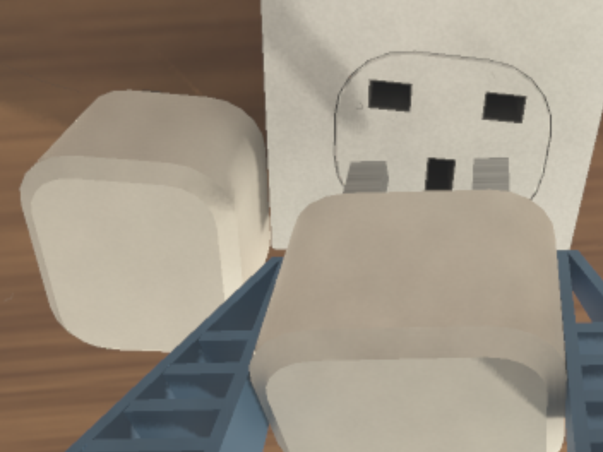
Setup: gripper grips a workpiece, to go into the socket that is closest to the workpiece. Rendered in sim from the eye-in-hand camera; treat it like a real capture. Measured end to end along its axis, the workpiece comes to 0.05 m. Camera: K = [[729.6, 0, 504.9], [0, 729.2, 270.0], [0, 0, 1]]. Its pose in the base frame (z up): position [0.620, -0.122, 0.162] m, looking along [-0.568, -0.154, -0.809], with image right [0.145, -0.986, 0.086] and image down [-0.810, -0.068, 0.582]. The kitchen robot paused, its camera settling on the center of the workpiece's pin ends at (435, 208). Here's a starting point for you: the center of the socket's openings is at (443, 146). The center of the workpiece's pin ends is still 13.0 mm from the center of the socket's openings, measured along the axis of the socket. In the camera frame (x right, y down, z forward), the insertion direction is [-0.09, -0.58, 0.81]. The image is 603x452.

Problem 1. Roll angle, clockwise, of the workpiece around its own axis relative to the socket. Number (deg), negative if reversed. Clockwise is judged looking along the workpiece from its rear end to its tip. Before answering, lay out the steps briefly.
Across its tip, its midline runs from (361, 210) to (510, 206)
Matched to the socket, that would run from (360, 199) to (509, 216)
So it's rolled about 10° counterclockwise
Answer: -10

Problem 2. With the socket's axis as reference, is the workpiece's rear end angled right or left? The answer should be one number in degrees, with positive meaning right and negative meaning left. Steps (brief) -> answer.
Tip at (435, 208)
30 mm back along its center line: (423, 324)
If it were straight, that would be at (437, 306)
The difference has a component of 14.6 px left
At about 6.34 px/mm, that's 14.6 / 6.34 = 2.3 mm
Its rear end leans asin(2.3 / 30) = 4° that way, so its tip points right
Answer: -4

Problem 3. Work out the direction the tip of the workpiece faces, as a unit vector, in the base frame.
[0.14, -0.06, -0.99]

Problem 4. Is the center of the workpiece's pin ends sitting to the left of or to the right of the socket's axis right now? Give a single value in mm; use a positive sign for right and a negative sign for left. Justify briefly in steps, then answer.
Tip at (435, 208), socket at (443, 146)
Gap along the axis ≈ 13.0 mm
Pushed straight in, it lands at (435, 175)
Its miss has a component of 8.5 px left
Scale that way ≈ 4.97 px/mm
Offset = 8.5 / 4.97 = 1.7 mm
Answer: -1.7

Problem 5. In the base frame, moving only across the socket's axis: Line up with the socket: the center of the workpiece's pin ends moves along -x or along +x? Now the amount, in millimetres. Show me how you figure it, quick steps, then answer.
Move right ≈ 1.7 mm, along [0.12, -0.99, 0.00]
Move to the far side ≈ -6.5 mm, along [-0.99, -0.12, 0.00]
x: 1.7 × 0.12 + -6.5 × -0.99 = 6.6 mm
Answer: +x, 6.6 mm

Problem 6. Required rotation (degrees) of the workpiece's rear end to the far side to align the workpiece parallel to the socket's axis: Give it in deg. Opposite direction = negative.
-8

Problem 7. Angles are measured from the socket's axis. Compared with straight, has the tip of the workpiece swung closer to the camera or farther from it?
closer

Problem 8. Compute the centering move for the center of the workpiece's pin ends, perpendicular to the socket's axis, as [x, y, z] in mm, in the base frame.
[6.6, -0.9, 0.0]

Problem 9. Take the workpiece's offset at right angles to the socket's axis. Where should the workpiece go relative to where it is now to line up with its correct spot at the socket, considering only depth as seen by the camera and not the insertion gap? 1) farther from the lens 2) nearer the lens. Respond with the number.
2
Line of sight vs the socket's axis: 26 degrees
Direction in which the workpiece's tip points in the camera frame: [0.00, -0.69, 0.73]
